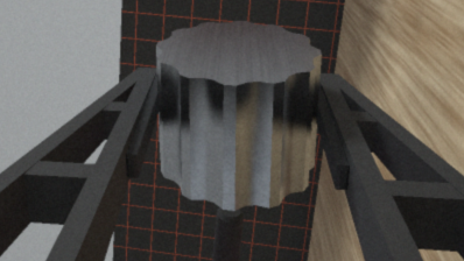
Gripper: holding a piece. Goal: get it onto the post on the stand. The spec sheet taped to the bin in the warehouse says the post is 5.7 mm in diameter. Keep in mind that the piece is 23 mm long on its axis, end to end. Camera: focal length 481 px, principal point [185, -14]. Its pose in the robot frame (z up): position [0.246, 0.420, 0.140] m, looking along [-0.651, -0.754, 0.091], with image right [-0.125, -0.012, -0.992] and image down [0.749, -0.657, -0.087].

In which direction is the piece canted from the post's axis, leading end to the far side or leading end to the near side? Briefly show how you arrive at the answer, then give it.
If it were straight, the piece would be seen about 62° from end-on
It's seen about 55° from end-on
Its back end leans 62 - 55 = 7° to the near side, so its leading end points to the far side
=> Far side
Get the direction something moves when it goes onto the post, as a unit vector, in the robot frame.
[0.65, -0.76, 0.00]
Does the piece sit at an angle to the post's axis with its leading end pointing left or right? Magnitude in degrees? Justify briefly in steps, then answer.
Leading end at [235, 156]
20 mm back along its center line: [236, 61]
If it were straight, that would be at [244, 57]
The difference has a component of 7.5 px left
At about 5.42 px/mm, that's 7.5 / 5.42 = 1.4 mm
Its back end leans asin(1.4 / 20) = 4° that way, so its leading end points right
=> Right, 4°
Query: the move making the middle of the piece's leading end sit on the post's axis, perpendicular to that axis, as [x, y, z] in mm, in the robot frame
[-3.1, -2.7, -0.3]
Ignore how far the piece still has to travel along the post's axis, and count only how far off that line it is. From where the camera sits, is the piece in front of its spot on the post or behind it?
in front
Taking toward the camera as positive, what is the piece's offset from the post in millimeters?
4.1 mm
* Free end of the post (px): [230, 210]
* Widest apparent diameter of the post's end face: 20 px
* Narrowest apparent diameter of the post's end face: 12 px
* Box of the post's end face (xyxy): [220, 204, 240, 217]
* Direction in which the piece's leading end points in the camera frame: [0.02, 0.96, 0.26]
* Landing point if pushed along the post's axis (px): [229, 223]
